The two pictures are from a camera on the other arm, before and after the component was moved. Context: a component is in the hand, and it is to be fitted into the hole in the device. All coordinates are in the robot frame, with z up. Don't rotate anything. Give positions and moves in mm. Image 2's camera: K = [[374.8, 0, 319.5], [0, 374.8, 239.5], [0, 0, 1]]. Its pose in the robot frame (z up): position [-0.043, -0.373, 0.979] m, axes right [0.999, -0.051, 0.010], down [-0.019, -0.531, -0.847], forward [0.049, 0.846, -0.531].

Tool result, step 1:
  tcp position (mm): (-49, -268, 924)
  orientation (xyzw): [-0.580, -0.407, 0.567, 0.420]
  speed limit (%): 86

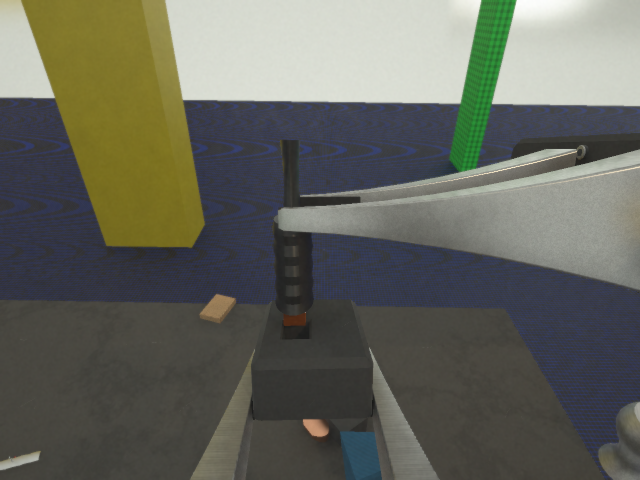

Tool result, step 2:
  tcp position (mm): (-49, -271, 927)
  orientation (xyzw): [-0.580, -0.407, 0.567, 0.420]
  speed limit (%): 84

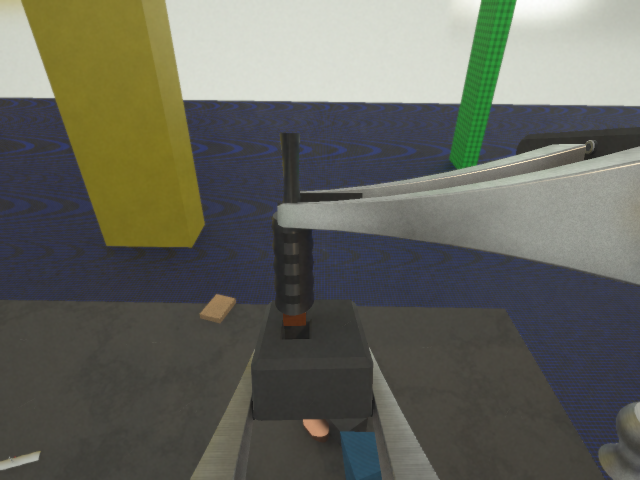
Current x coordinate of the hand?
-49
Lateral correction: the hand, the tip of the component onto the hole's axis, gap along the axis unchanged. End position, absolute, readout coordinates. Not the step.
(-49, -271, 927)
